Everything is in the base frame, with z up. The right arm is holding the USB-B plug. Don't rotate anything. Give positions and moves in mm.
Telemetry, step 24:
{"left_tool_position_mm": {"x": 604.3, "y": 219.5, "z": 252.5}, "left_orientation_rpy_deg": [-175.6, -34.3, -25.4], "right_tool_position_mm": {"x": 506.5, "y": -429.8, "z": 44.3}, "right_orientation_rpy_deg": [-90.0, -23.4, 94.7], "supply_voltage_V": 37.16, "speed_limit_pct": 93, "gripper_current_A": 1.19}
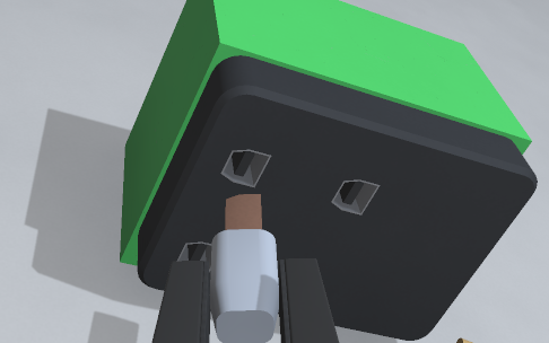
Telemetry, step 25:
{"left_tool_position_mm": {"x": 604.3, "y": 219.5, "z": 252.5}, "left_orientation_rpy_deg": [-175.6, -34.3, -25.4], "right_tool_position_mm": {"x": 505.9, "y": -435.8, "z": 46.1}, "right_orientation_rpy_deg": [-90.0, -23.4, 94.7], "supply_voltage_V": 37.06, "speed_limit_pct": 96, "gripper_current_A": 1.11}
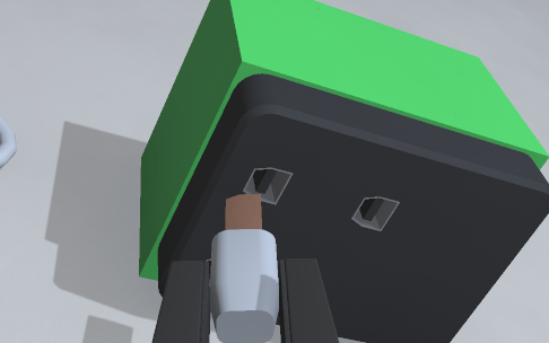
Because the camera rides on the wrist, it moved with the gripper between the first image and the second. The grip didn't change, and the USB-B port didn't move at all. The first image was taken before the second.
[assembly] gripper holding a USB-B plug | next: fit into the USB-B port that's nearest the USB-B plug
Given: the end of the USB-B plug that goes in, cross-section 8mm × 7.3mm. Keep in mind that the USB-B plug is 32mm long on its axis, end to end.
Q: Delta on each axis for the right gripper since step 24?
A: {"x": -0.6, "y": -6.0, "z": 1.8}
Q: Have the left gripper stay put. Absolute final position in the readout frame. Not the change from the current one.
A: {"x": 604.3, "y": 219.5, "z": 252.5}
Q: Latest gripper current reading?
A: 1.11 A
